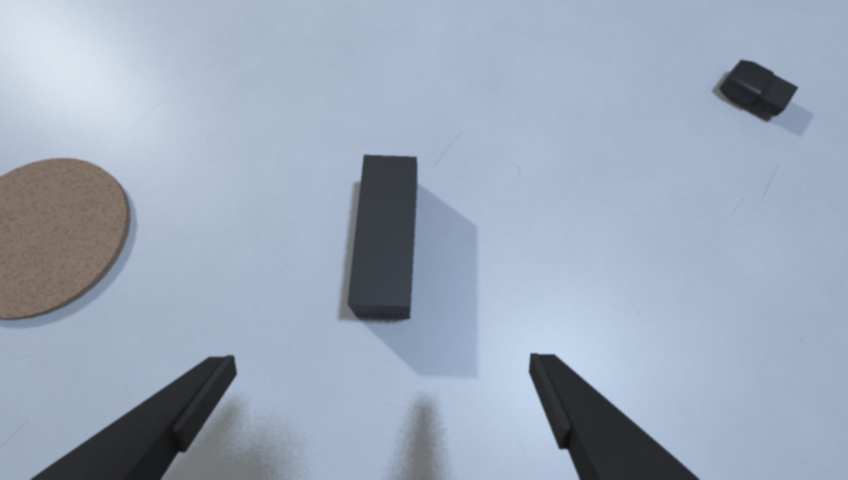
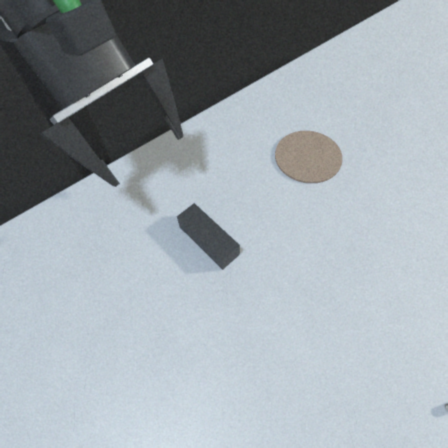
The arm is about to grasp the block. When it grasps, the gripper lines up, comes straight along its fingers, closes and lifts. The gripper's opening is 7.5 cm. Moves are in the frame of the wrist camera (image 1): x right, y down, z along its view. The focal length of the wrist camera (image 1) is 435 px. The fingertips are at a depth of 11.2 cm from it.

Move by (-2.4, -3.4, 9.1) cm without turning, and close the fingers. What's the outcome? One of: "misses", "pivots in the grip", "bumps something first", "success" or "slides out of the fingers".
success

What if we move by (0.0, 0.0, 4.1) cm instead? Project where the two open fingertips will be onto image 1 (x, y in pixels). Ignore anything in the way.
(286, 330) and (500, 329)

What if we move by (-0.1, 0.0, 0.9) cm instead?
(246, 355) and (517, 353)
